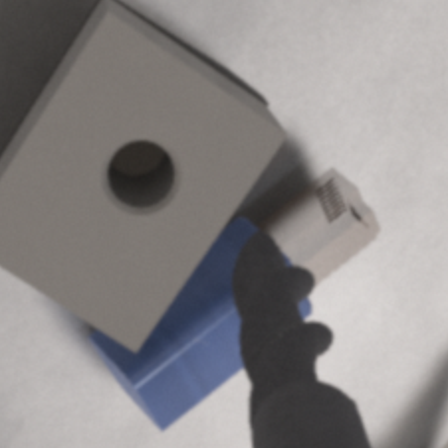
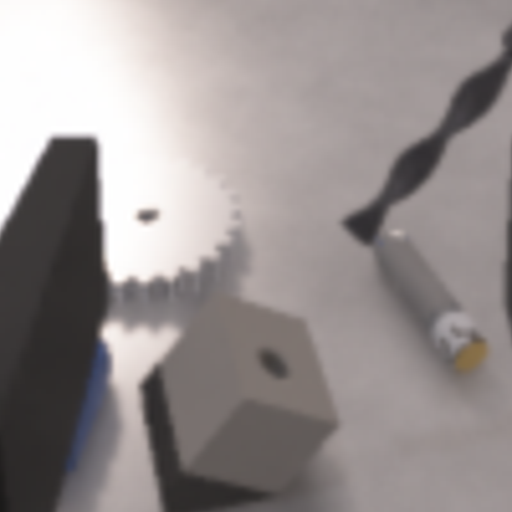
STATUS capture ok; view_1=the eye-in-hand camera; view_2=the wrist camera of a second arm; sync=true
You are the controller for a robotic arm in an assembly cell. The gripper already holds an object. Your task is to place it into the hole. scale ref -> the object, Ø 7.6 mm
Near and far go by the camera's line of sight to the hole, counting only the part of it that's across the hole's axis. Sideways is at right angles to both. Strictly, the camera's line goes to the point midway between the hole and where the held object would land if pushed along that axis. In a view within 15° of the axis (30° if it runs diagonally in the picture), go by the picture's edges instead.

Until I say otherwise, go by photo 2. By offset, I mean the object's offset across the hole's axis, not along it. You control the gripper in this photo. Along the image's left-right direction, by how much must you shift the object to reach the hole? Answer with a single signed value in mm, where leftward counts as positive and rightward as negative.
-5 mm
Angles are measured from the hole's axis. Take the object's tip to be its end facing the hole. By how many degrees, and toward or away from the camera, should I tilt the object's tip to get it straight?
3 degrees, away from the camera.
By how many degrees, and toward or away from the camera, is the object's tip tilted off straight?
3 degrees, toward the camera.
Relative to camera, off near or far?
Near
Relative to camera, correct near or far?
Far
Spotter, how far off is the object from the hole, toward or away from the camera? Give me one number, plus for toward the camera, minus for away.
+10 mm
